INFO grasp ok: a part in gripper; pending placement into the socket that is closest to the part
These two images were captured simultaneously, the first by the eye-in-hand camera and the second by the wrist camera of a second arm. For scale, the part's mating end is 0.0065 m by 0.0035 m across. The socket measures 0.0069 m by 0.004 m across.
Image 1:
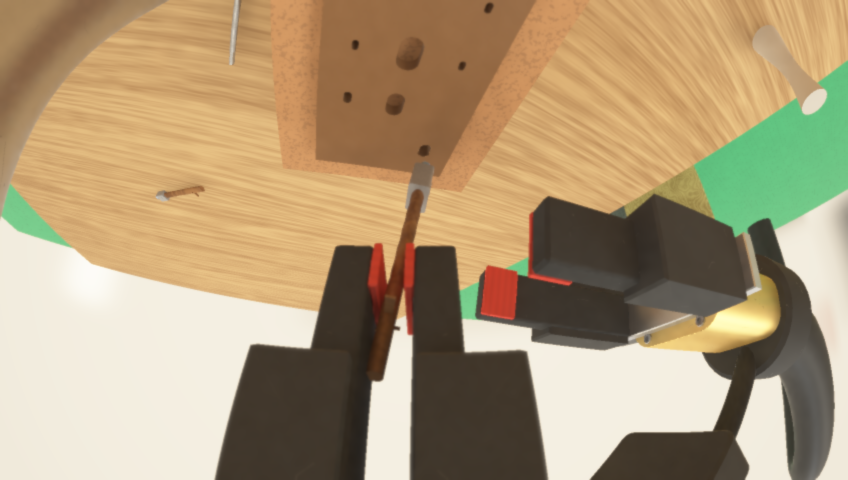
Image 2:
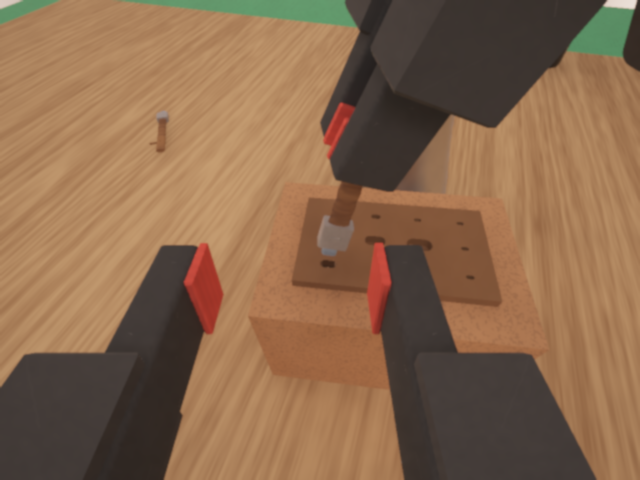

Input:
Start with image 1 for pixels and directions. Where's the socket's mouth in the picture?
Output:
(424, 151)

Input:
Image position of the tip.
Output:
(424, 168)

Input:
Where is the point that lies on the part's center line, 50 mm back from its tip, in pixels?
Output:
(395, 285)

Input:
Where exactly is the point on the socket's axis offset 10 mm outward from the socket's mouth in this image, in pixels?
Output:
(424, 172)

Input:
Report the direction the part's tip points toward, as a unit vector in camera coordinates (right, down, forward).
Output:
[0.15, -0.75, 0.64]

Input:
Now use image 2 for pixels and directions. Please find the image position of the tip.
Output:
(328, 252)

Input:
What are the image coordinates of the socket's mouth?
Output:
(328, 263)

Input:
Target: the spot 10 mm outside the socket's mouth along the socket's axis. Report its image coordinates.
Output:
(328, 250)

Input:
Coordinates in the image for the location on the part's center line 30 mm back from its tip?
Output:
(348, 194)

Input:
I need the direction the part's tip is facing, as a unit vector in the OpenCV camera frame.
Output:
[-0.23, 0.74, 0.63]

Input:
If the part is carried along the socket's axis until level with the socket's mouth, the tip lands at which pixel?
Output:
(328, 263)

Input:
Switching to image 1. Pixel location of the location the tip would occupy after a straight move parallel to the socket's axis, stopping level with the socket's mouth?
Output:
(424, 150)

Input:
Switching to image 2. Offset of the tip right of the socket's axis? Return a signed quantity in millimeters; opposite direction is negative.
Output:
+0.1

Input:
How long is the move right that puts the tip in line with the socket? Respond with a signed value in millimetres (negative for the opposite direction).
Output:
-0.1

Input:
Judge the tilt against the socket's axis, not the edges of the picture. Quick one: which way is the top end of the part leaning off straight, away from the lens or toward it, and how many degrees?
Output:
Away from the lens, 12°

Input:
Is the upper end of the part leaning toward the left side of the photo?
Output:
No

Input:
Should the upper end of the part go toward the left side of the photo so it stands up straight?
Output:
Yes
